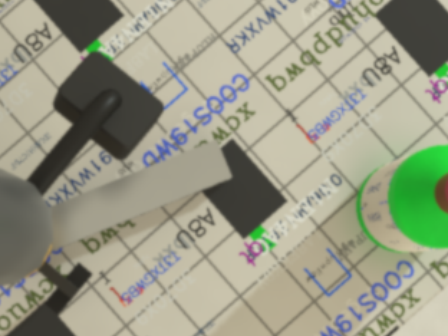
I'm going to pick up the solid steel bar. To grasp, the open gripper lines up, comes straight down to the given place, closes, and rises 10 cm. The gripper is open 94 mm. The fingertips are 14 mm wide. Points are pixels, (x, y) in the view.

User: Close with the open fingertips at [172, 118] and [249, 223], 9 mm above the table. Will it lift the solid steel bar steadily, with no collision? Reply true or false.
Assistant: false
